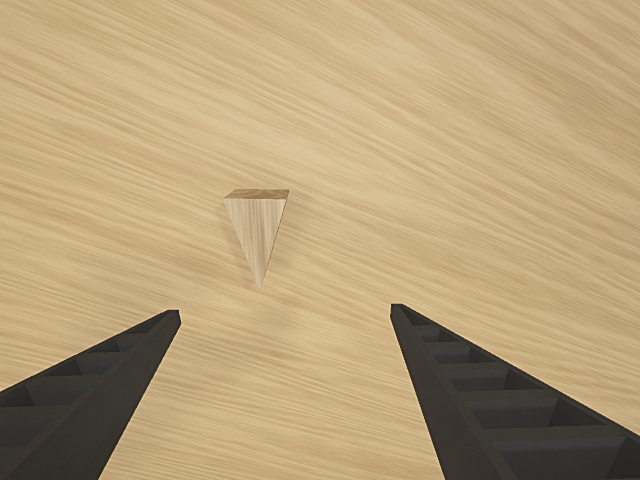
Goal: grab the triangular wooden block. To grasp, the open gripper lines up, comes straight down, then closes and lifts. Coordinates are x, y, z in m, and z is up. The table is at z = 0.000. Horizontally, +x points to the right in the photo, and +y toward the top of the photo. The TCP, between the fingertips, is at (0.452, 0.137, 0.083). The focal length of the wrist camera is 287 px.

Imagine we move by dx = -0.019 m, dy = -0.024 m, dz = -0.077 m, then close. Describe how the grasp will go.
It's held firmly, and lifts cleanly.

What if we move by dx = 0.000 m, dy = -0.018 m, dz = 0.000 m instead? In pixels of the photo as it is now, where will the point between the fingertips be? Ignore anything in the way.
(288, 356)

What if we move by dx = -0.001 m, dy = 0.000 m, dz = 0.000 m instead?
(283, 313)
